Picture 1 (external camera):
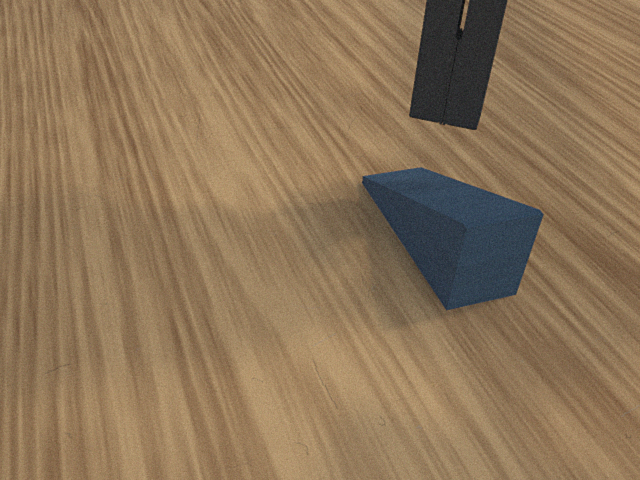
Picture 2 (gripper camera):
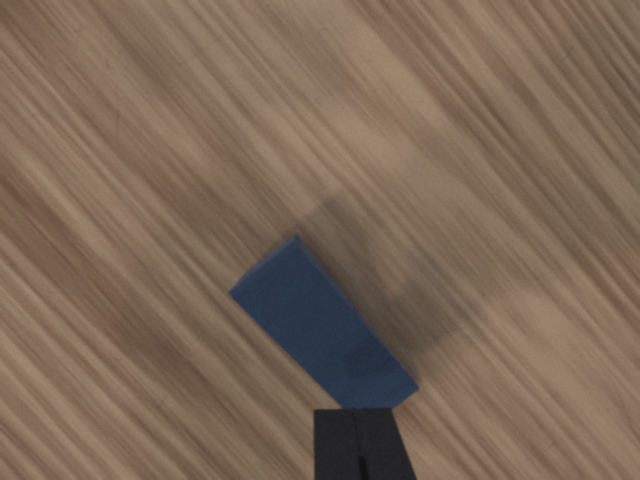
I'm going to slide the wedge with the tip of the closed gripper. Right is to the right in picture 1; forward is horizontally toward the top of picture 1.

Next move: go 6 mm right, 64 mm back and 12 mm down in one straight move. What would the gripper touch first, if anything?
The wedge
